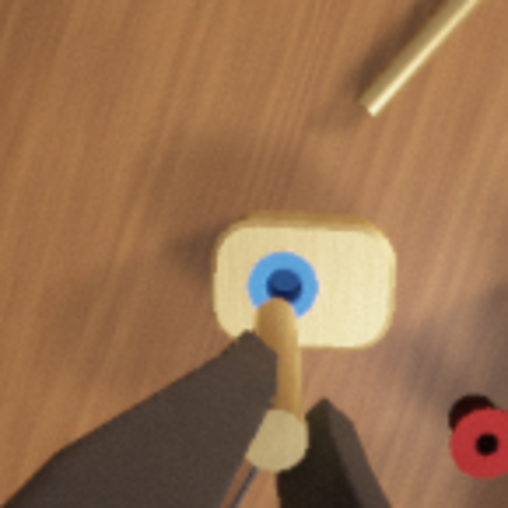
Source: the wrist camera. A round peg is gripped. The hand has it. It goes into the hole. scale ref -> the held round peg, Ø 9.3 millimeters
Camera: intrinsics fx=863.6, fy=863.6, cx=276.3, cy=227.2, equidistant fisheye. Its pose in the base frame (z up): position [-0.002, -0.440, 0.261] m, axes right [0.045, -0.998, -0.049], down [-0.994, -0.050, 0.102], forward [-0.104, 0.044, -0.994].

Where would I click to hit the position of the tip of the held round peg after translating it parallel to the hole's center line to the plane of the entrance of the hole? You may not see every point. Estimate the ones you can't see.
(282, 287)

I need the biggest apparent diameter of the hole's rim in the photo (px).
36

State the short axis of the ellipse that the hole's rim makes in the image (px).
35

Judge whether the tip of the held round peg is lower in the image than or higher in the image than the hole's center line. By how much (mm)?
0.0 mm

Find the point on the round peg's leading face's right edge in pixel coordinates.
(295, 318)

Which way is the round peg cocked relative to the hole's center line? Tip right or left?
left

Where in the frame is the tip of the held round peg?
(275, 318)

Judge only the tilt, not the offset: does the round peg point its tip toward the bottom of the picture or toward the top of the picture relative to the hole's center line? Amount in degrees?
1 degree up

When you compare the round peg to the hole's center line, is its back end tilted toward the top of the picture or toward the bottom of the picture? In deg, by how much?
1 degree down

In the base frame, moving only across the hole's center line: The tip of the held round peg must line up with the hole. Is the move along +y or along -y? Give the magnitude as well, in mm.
0.0 mm

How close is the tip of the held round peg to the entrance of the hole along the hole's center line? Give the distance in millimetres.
Hard to tell from nearly end-on: probably 20 to 45 mm. A look from the side would help.

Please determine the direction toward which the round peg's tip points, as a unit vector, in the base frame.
[0.02, 0.05, -1.00]

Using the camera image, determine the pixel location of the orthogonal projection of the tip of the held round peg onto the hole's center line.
(275, 318)

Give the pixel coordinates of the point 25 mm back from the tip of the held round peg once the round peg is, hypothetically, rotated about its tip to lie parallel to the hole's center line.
(268, 344)

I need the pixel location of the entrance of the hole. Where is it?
(283, 287)

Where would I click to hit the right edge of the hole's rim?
(300, 287)

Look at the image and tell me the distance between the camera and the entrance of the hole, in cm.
23.4 cm

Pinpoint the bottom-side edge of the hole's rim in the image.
(282, 304)

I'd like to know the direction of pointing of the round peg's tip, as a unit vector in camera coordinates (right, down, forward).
[0.00, -0.13, 0.99]

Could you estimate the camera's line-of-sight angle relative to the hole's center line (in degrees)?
10

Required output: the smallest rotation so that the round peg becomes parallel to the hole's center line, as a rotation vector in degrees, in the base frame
[-3, 1, 0]

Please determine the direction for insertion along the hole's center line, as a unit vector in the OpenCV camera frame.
[0.05, -0.10, 0.99]

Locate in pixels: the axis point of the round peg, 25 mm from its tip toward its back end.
(274, 347)

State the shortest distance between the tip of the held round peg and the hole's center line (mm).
0.1
